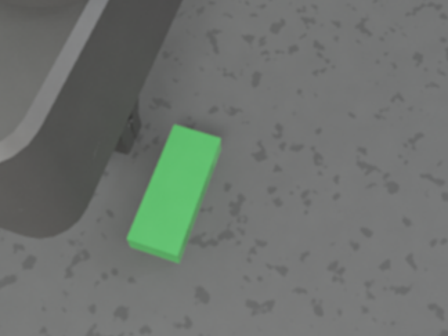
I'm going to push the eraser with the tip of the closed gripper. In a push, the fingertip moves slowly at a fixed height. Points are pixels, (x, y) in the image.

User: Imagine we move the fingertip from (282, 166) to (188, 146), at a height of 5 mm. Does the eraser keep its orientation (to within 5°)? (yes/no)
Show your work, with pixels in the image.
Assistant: In the image, it goes mostly left.
The center of mass is at (176, 191).
The push's line passes above the center of mass.
Pushing left, above the center of mass, turns it counterclockwise.
Answer: no
